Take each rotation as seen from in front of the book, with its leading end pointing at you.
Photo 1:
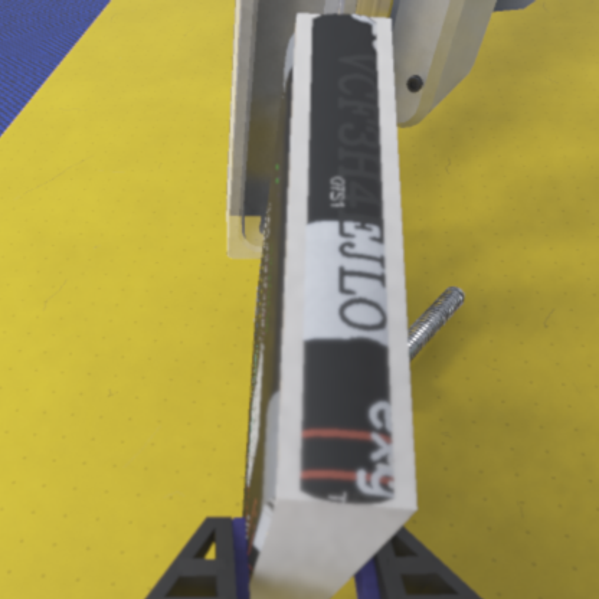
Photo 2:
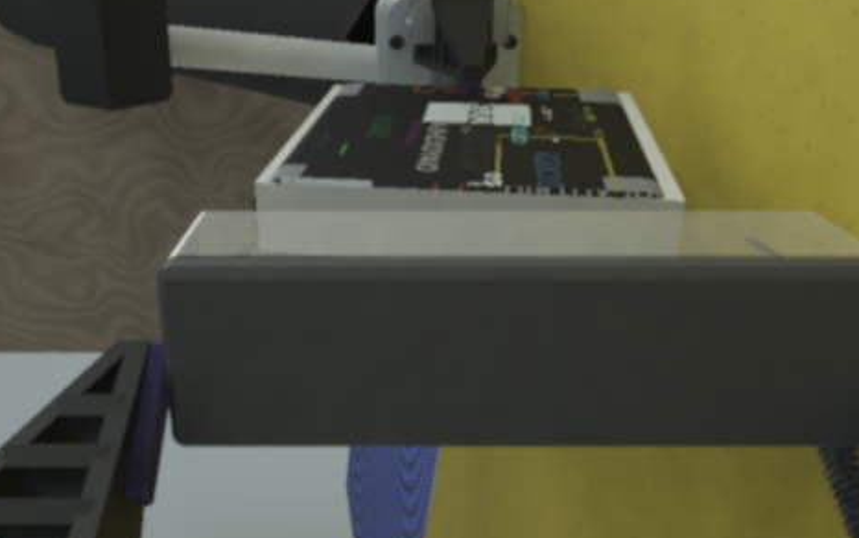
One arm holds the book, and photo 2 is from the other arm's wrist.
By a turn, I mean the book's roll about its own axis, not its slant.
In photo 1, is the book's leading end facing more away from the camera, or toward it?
away

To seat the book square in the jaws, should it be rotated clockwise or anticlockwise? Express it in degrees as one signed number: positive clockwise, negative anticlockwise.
0
